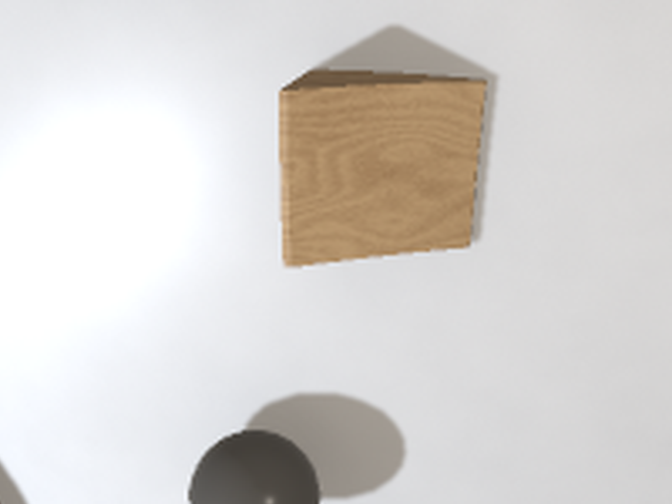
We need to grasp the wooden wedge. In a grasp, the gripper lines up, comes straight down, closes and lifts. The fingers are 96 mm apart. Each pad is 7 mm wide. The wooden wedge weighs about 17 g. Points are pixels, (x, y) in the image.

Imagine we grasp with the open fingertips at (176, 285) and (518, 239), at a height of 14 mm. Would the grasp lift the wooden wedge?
No
